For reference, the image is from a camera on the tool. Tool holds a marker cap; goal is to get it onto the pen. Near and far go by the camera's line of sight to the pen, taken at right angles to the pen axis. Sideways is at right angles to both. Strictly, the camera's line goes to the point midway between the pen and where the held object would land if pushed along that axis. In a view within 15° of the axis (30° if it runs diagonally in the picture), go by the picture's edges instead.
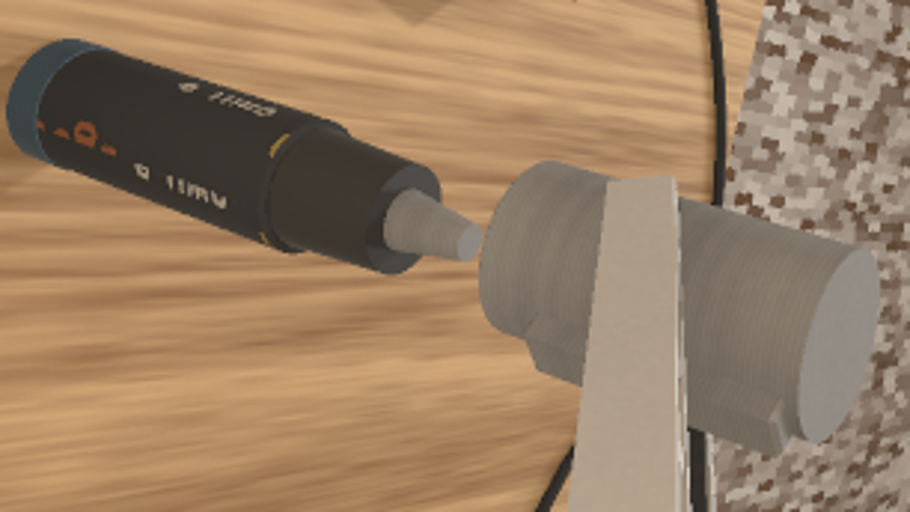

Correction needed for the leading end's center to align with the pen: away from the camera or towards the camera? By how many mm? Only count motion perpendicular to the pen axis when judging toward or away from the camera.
Away, 4.5 mm
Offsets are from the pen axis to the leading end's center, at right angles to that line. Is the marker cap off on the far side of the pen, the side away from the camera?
No
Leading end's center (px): [529, 245]
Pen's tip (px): [470, 242]
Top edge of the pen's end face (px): [477, 224]
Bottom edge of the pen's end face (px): [463, 261]
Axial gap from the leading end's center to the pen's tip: 9.7 mm
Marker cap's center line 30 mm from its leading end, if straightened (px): [811, 342]
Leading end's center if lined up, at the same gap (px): [547, 269]
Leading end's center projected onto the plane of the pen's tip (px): [450, 218]
